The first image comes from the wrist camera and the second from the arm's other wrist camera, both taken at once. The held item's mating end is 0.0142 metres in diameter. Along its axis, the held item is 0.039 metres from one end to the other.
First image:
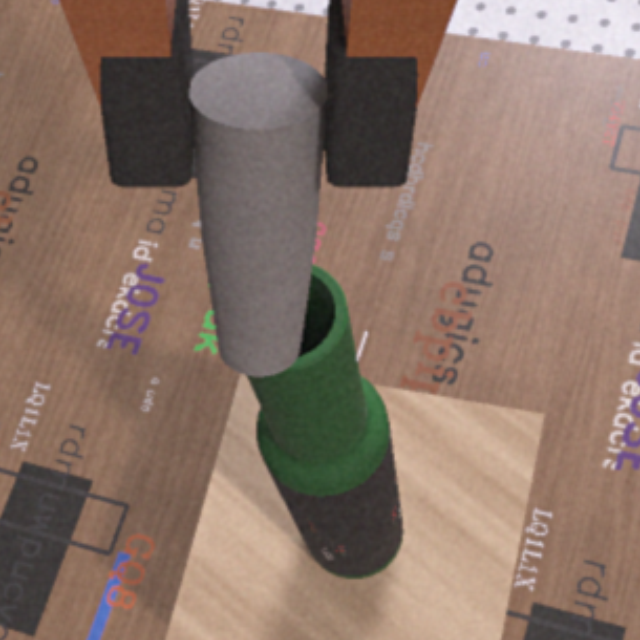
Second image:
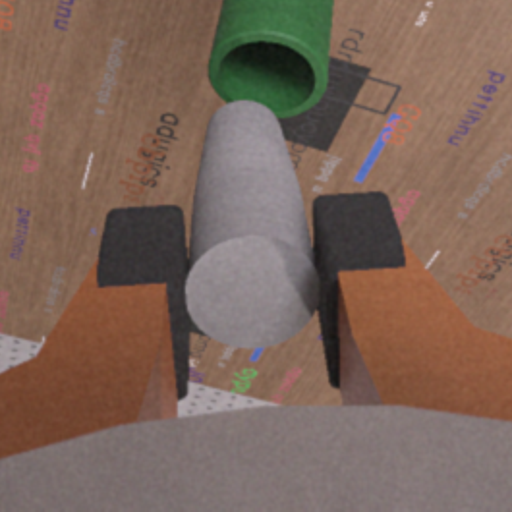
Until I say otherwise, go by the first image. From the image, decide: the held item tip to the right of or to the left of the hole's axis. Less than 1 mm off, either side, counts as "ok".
left
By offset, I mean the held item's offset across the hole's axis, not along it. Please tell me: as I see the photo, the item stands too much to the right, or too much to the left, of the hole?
Too much to the left
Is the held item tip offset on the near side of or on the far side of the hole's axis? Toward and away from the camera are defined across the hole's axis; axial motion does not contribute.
near side
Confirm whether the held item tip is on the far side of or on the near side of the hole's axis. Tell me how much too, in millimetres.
near side, 6.1 mm
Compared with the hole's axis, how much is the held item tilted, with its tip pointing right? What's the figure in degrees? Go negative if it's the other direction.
-14.6
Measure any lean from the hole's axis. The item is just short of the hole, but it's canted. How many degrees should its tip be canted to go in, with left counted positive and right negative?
-14.6°
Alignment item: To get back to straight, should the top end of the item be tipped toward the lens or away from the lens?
The top end should be tipped 16.5° toward the lens.
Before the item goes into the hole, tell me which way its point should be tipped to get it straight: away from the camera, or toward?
Away
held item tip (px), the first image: (258, 347)
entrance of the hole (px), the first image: (286, 313)
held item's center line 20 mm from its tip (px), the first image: (258, 229)
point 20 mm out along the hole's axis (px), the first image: (263, 240)
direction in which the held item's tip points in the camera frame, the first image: [0.00, 0.61, 0.79]
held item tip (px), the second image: (243, 134)
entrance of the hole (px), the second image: (266, 77)
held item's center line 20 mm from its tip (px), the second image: (247, 205)
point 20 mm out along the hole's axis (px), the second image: (250, 181)
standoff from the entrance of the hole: 4.9 mm
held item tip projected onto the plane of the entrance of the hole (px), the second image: (247, 111)
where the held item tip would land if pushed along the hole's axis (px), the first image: (264, 361)
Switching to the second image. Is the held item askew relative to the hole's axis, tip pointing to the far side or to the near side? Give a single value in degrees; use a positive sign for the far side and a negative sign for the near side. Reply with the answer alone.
21.0
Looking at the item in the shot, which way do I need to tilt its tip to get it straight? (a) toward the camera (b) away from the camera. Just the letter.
a
